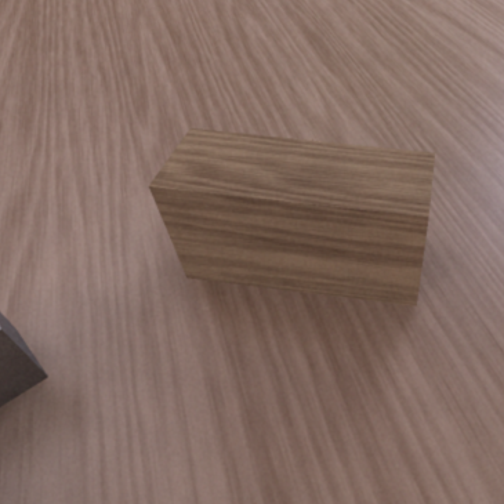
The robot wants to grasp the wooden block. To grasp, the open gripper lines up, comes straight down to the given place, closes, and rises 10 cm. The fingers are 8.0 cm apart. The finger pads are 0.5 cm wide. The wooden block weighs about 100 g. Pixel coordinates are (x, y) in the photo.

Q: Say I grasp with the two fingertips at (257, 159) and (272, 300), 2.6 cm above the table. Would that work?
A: Yes.
